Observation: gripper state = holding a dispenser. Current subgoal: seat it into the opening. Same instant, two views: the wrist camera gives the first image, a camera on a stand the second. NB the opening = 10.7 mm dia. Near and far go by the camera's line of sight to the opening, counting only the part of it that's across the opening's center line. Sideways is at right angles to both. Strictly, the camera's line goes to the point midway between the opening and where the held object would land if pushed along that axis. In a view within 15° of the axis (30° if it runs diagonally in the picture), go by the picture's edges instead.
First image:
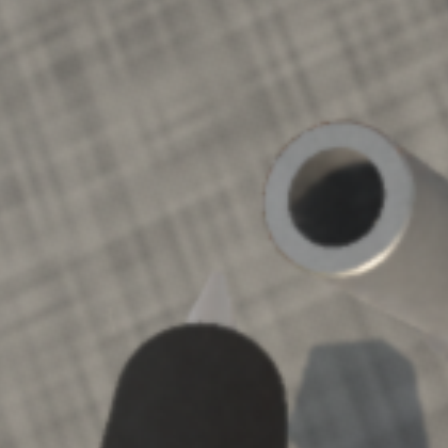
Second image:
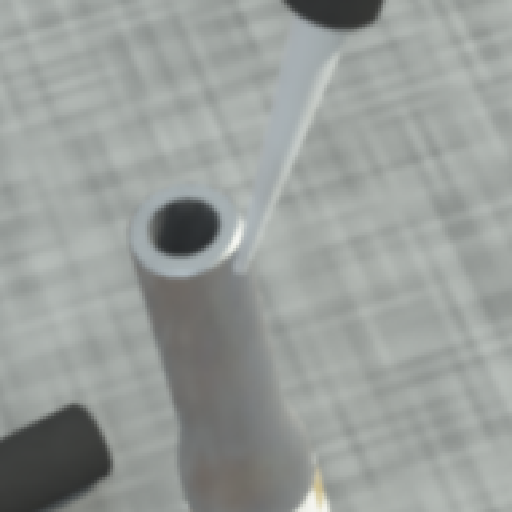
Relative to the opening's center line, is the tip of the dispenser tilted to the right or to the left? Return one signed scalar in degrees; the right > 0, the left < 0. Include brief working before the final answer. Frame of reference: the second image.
Tip at (239, 270)
30 mm back along its center line: (296, 96)
If it were straight, that would be at (207, 139)
The difference has a component of 98.4 px to the right
At about 7.32 px/mm, that's 98.4 / 7.32 = 13.4 mm
Its rear end leans asin(13.4 / 30) = 27° that way, so its tip points to the left
=> -27
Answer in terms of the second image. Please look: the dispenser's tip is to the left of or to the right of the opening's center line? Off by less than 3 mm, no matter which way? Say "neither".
Right
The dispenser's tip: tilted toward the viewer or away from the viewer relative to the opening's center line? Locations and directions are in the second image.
Toward
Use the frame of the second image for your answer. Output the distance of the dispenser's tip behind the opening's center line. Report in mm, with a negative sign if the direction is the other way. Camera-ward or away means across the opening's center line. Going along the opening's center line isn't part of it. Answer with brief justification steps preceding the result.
The second image: tip at (239, 270), opening at (184, 227)
The first image: tip at (217, 280), opening at (336, 197)
Let g be the gap along the axis, d the offset away from the second image's camera, and s the offset to the right in the second image
s ≈ 6.1 mm
In the second image it looks -7.8 mm out along the axis: 0.62 g + 0.79 d - 0.01 s = -7.8
In the first image it looks 6.1 mm out along the axis: 0.38 g - 0.66 d - 0.65 s = 6.1
Solving: g = 4.0 mm, d = -12.9 mm
=> -12.9
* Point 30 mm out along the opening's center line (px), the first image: (231, 134)
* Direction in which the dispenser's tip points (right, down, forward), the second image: [-0.27, 0.85, 0.46]
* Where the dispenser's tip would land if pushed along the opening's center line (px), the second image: (243, 287)
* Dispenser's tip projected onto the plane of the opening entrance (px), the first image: (231, 286)
